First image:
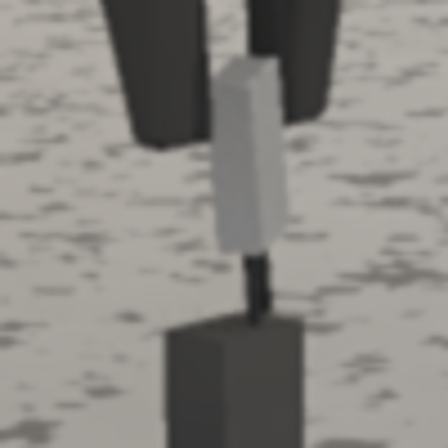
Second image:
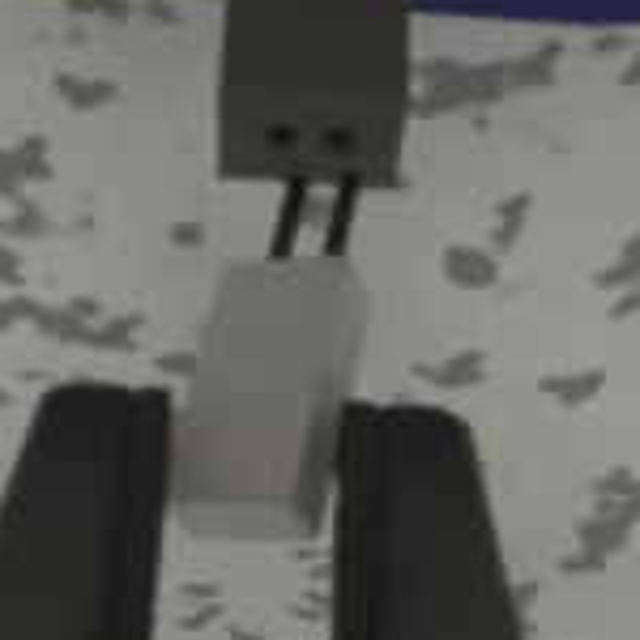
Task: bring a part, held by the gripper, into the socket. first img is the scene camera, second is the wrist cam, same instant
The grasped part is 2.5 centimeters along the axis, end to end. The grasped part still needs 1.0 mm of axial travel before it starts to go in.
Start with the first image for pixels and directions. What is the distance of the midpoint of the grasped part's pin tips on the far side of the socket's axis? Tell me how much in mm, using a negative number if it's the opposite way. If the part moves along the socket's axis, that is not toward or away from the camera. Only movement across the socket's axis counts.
-0.8
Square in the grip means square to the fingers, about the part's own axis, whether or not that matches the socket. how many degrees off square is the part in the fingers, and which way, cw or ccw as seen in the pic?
23° ccw
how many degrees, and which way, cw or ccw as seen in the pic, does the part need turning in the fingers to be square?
23° cw
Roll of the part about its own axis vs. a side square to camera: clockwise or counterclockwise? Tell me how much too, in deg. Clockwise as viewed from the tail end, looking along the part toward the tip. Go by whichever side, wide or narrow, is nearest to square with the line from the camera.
Can't tell exactly from this view: probably between 48 deg clockwise and 7 deg clockwise. A closer look or another angle would help.
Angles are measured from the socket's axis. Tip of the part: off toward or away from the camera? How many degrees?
Away, 9°
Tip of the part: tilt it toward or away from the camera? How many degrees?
Toward, 9°
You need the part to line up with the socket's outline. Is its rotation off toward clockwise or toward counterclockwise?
It's off toward counterclockwise.
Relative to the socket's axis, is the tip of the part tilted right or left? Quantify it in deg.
Right, 4 deg
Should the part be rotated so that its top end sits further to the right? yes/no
yes
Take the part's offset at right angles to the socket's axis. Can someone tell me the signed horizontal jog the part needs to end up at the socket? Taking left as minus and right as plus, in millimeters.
-2.6 mm
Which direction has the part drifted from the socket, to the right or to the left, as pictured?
It has drifted to the right.
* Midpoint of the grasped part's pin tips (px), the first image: [260, 316]
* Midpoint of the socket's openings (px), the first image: [233, 325]
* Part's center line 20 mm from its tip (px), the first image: [244, 117]
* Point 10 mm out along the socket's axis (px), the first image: [232, 222]
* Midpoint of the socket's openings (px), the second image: [309, 139]
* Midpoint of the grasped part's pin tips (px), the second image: [325, 180]
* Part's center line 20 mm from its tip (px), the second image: [256, 451]
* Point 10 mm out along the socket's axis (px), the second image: [303, 266]
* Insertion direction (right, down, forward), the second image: [0.04, -0.87, 0.48]
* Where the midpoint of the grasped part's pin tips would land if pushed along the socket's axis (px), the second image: [325, 169]
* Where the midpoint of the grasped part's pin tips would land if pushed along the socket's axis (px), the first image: [260, 326]
